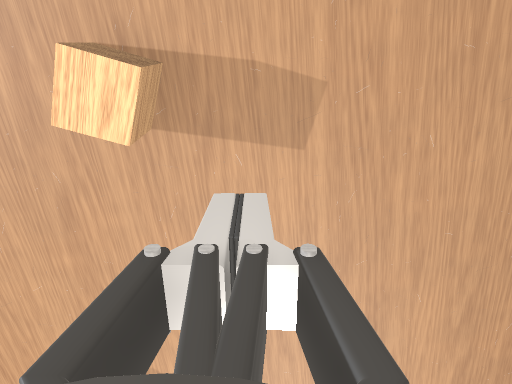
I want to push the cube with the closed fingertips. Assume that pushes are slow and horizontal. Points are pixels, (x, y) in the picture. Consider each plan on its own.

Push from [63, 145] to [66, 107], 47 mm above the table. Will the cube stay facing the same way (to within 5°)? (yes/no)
no

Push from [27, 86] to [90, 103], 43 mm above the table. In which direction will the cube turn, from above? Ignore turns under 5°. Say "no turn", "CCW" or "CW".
CCW

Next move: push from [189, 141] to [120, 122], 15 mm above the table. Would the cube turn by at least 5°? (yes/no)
yes

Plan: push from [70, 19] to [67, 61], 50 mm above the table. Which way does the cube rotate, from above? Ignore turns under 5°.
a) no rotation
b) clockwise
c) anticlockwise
c

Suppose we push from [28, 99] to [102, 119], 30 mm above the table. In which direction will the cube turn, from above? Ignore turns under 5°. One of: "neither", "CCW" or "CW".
CCW
